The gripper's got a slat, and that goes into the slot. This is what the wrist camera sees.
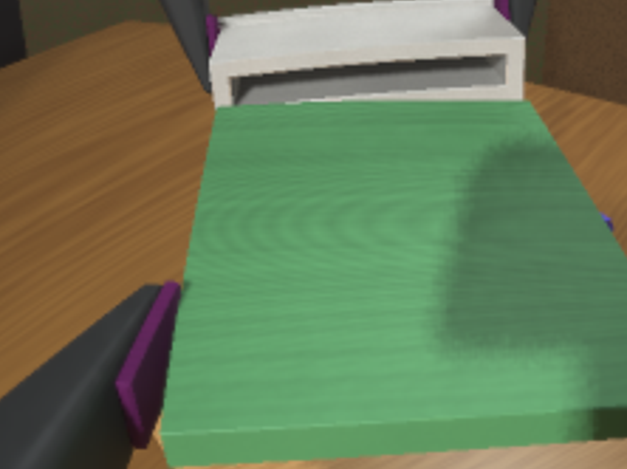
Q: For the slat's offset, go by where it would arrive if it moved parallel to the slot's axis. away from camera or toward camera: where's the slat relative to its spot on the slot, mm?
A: toward camera, 2 mm
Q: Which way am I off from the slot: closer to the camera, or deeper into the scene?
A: Closer to the camera.
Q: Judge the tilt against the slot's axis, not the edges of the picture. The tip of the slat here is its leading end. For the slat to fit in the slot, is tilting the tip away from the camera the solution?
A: Yes
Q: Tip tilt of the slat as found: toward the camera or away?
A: As found, the tip is tilted 4° toward the camera.
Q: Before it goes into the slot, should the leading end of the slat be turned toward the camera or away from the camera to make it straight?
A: away
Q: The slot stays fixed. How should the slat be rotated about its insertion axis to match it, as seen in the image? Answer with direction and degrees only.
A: counterclockwise 4 degrees
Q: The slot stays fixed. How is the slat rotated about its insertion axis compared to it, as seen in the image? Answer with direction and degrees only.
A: clockwise 4 degrees
